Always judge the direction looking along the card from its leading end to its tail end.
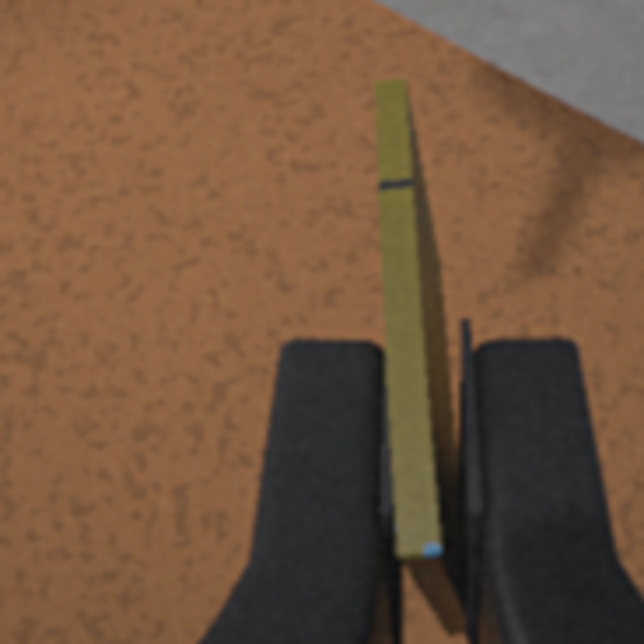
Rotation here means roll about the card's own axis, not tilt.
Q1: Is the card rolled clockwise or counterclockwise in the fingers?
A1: Clockwise
